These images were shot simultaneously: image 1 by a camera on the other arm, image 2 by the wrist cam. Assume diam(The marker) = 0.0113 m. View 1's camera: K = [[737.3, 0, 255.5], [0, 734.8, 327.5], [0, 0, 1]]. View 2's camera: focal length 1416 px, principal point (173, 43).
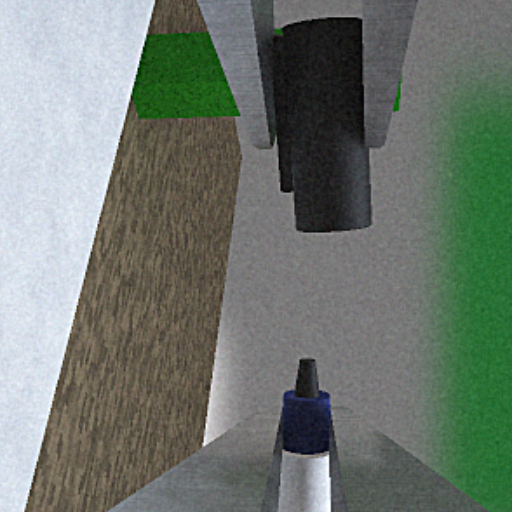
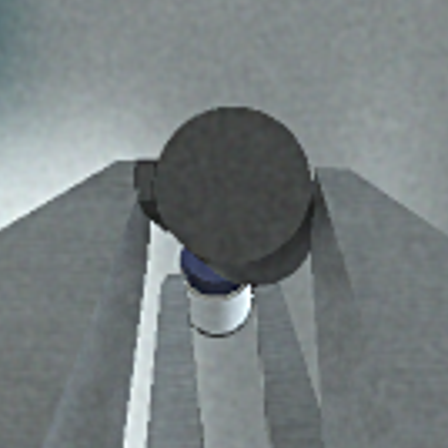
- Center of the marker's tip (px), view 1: (307, 360)
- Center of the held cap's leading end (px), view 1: (333, 227)
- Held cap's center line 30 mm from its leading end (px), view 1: (325, 73)
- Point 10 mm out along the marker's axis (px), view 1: (308, 314)
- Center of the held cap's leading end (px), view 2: (254, 224)
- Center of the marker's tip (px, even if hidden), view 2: (215, 239)
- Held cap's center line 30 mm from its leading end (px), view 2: (238, 194)
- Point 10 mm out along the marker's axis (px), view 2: (215, 226)
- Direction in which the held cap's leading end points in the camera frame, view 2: [0.11, 0.23, 0.97]
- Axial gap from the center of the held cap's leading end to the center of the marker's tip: 28.6 mm
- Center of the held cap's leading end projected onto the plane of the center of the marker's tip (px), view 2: (250, 261)
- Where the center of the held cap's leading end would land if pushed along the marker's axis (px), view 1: (329, 364)
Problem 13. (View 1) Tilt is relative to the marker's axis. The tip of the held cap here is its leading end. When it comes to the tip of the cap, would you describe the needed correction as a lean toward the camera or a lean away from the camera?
Toward
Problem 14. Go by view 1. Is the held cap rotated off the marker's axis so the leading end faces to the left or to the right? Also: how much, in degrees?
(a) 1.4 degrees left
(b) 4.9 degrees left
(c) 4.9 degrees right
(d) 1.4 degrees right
c
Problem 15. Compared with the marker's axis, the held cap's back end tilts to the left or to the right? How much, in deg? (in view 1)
Left, 4.9 degrees
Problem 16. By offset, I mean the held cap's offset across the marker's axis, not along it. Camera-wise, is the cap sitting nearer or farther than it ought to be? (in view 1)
nearer
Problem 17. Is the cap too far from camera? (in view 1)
No
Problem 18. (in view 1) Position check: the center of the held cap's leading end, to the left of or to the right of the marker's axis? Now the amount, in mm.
Right, 4.7 mm
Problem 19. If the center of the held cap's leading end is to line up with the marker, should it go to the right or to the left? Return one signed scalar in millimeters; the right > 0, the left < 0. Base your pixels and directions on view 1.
-4.7
